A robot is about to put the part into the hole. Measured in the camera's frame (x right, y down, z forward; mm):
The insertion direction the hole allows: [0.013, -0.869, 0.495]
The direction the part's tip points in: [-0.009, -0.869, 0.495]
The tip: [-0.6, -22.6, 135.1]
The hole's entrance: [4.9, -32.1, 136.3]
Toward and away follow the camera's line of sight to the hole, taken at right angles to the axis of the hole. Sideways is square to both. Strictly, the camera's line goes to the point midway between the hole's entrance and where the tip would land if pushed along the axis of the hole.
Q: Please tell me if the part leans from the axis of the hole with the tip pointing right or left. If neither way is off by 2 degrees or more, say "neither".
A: neither
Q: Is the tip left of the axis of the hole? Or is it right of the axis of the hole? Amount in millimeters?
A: Left, 5 mm
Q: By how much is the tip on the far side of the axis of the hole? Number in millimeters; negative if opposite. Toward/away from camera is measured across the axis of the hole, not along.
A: 4
